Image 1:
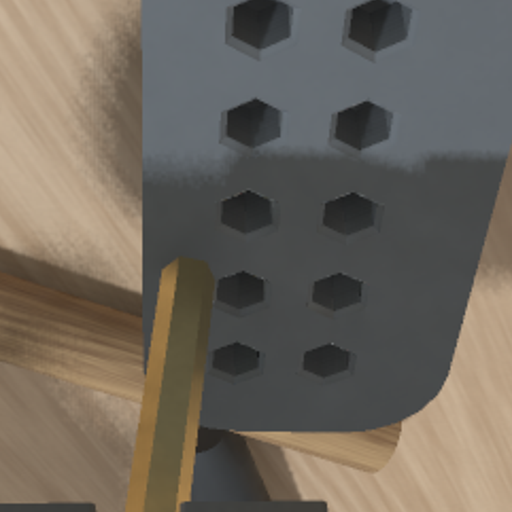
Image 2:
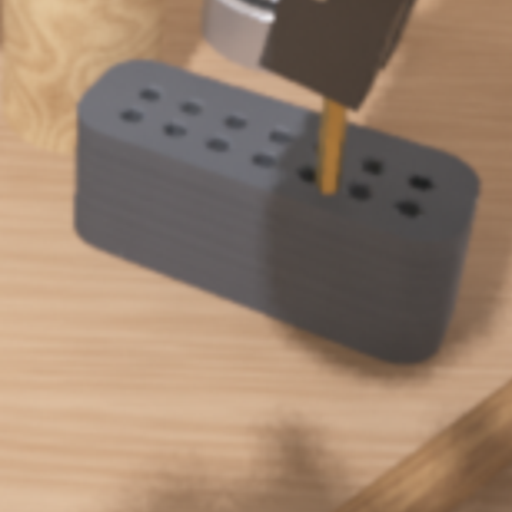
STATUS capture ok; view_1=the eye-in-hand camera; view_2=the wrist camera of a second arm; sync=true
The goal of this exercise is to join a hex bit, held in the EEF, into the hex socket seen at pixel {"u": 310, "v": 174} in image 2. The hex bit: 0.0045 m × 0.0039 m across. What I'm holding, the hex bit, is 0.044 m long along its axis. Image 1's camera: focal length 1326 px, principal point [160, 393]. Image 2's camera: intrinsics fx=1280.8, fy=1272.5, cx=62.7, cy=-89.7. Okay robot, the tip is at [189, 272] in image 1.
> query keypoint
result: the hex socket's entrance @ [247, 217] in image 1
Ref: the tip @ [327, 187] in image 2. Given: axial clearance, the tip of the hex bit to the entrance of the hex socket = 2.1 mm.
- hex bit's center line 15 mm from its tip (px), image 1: [170, 408]
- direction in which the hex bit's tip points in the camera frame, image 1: [0.11, -0.75, 0.65]
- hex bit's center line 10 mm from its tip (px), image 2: [331, 145]
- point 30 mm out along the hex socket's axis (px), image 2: [330, 39]
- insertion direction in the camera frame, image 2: [-0.02, 0.89, 0.45]
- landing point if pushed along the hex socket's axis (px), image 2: [326, 196]
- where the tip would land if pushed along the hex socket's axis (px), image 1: [189, 255]
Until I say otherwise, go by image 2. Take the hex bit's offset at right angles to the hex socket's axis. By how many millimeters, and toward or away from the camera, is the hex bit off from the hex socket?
6 mm toward the camera.
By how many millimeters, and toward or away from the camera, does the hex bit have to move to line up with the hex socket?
6 mm away from the camera.
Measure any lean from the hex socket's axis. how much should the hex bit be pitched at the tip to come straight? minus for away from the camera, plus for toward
+4.8°
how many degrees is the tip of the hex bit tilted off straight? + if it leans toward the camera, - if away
-4.8°
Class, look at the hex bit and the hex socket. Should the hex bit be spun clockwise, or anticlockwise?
clockwise
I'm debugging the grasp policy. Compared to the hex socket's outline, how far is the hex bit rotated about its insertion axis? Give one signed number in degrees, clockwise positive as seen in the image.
-20.6°
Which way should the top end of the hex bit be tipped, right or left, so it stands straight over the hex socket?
It should be tipped right.
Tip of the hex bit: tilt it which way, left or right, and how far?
2.3° to the left
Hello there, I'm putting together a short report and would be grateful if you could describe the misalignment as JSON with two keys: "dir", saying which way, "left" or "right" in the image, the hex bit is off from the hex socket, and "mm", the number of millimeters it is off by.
{"dir": "right", "mm": 3}
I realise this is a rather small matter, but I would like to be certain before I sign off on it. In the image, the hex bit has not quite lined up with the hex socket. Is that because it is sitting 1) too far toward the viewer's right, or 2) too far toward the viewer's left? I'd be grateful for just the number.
1
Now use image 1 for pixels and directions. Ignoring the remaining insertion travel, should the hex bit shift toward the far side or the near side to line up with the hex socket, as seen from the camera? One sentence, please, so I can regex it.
It should shift toward the near side.
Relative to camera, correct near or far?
Near
